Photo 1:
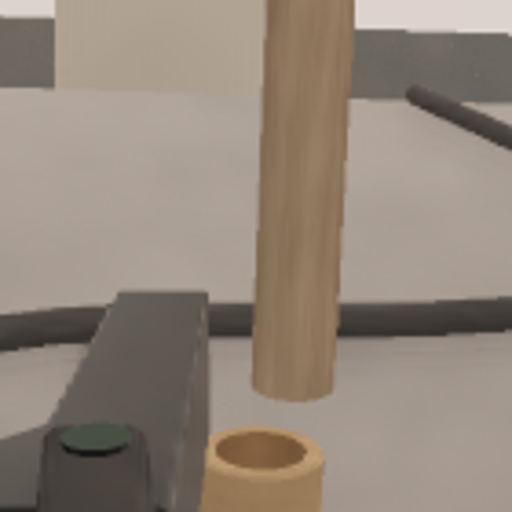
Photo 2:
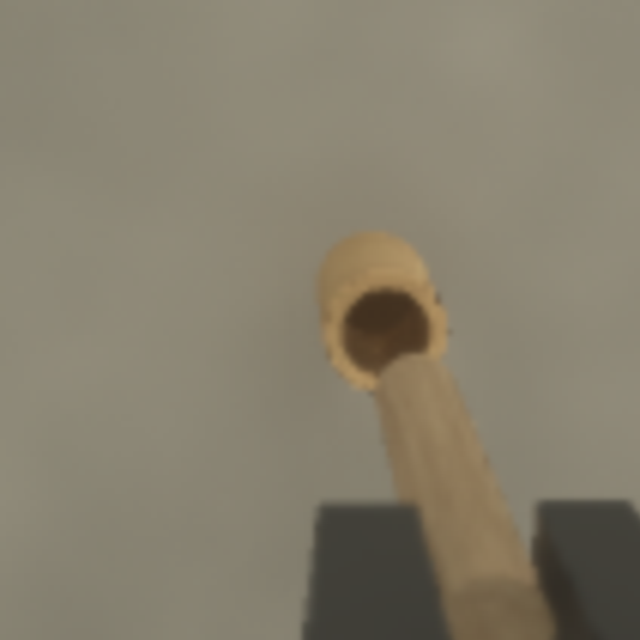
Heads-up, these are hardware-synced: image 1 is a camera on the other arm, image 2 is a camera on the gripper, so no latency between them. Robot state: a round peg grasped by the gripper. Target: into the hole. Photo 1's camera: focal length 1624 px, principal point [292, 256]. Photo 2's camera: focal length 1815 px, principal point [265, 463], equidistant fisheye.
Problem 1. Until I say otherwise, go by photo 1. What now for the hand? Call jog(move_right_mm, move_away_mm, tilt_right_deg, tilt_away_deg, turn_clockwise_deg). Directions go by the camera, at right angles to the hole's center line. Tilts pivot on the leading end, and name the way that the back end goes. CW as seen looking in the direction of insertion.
jog(-3.3, 4.5, 0, 0, 0)
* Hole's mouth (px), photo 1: [260, 450]
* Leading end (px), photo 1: [292, 385]
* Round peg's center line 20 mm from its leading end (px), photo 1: [300, 215]
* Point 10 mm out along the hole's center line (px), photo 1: [264, 370]
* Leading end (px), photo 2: [416, 395]
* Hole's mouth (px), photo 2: [386, 333]
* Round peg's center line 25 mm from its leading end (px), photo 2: [436, 457]
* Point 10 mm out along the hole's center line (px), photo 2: [391, 352]
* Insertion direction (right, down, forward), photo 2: [0.00, -0.28, 0.96]
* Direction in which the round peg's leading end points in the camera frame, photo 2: [0.00, -0.28, 0.96]
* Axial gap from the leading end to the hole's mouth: 10.2 mm
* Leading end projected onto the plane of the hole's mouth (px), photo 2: [409, 373]
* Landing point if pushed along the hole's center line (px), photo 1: [288, 468]
